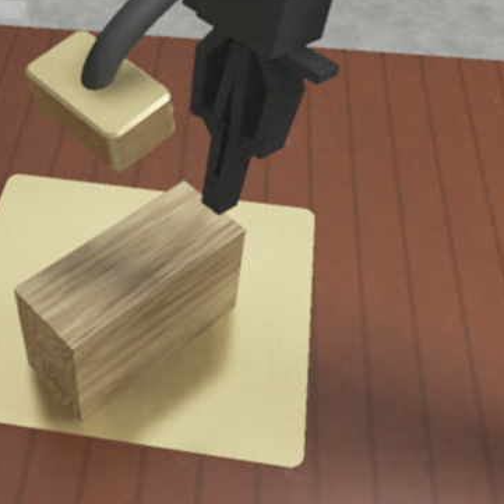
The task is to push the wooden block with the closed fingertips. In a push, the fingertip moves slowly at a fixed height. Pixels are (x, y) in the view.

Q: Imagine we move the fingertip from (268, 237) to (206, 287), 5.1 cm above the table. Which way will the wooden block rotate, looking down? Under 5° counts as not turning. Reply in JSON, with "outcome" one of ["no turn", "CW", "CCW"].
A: {"outcome": "CW"}
